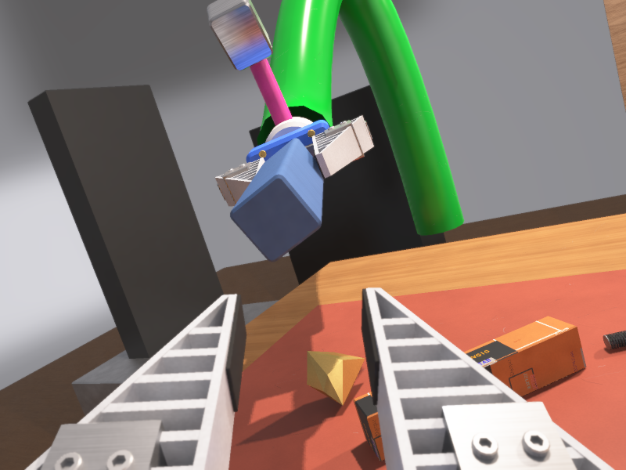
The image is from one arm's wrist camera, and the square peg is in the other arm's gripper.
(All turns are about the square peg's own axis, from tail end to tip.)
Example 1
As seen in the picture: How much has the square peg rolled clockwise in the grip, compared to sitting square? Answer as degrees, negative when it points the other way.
-16
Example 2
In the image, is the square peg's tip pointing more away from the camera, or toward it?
toward
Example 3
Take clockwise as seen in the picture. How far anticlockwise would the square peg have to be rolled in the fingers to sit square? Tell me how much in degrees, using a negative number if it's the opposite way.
-16
